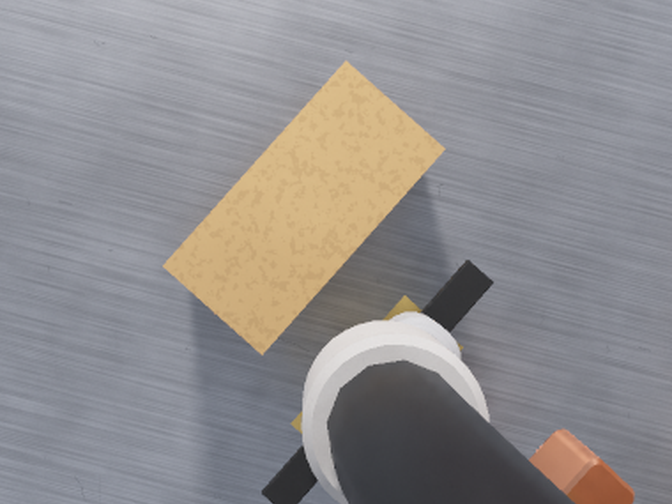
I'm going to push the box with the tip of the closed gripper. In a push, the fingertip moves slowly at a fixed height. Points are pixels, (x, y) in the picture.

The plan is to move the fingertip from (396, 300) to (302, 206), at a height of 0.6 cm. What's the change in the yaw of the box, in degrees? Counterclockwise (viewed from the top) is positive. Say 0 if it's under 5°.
0
